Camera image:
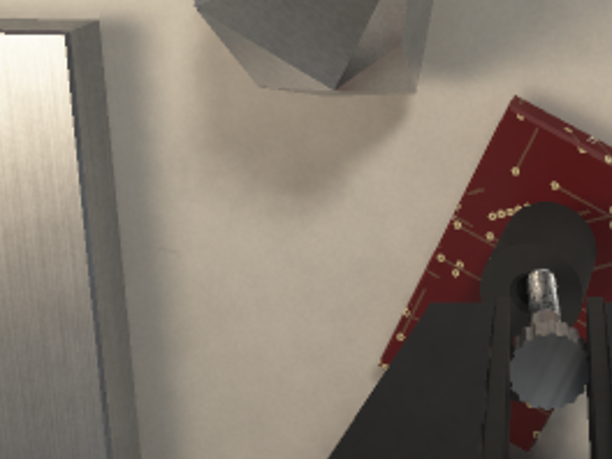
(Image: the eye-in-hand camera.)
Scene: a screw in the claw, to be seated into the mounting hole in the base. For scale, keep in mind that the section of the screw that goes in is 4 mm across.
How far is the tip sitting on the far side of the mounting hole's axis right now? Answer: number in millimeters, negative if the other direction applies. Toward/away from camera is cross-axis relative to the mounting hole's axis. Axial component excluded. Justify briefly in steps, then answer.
Tip at (541, 281), mounting hole at (530, 293)
Gap along the axis ≈ 0.5 mm
Pushed straight in, it lands at (542, 279)
Its miss has a component of 17.5 px closer to the camera
Scale that way ≈ 6.64 px/mm
Offset = 17.5 / 6.64 = 2.6 mm
Answer: -2.6

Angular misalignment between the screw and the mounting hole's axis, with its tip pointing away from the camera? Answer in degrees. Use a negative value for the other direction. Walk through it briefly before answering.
Tip at (541, 281)
20 mm back along its center line: (549, 365)
If it were straight, that would be at (509, 365)
The difference has a component of 13.5 px closer to the camera
At about 7.7 px/mm, that's 13.5 / 7.7 = 1.8 mm
Its rear end leans asin(1.8 / 20) = 5° that way, so its tip points farther from the camera
Answer: 5

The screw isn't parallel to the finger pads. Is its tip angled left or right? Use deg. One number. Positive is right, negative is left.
-3
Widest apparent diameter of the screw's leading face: 29 px
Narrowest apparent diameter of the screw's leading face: 27 px
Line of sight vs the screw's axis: 28°
